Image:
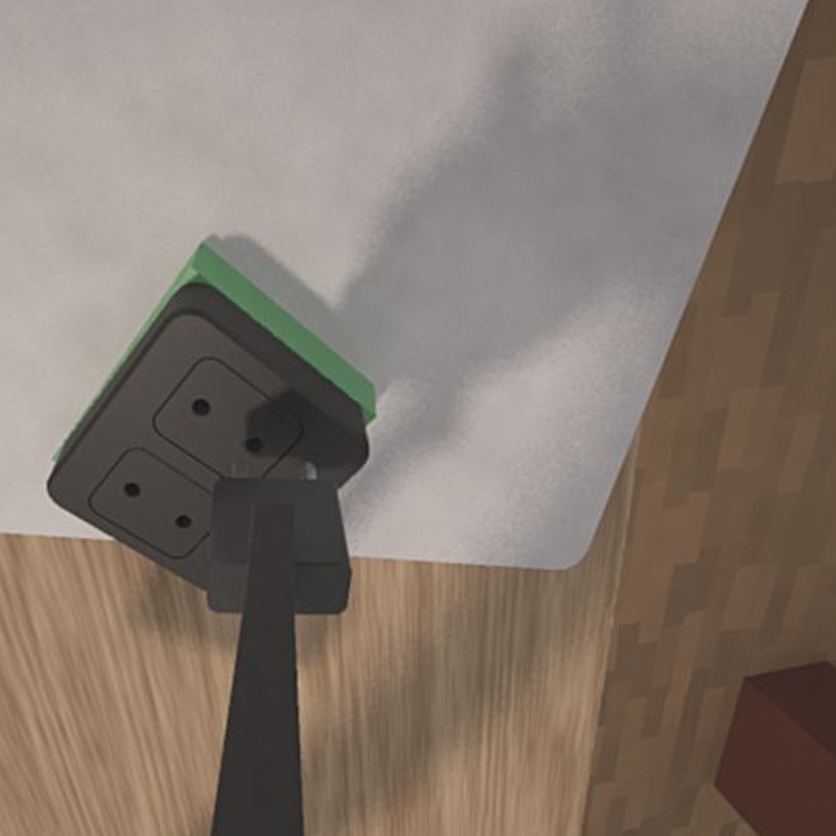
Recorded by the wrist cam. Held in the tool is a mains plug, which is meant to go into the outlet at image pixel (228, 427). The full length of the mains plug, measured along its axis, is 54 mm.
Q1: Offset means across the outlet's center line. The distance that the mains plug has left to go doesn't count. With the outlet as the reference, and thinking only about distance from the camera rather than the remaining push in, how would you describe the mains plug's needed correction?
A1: Closer to the camera
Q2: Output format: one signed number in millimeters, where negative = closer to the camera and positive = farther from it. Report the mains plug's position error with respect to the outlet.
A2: 6
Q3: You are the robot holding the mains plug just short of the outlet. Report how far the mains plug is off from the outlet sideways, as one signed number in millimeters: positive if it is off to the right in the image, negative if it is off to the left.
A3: +14 mm
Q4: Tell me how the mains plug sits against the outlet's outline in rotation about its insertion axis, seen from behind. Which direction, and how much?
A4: Counterclockwise, 37 degrees
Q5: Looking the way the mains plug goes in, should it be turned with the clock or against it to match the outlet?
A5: With it
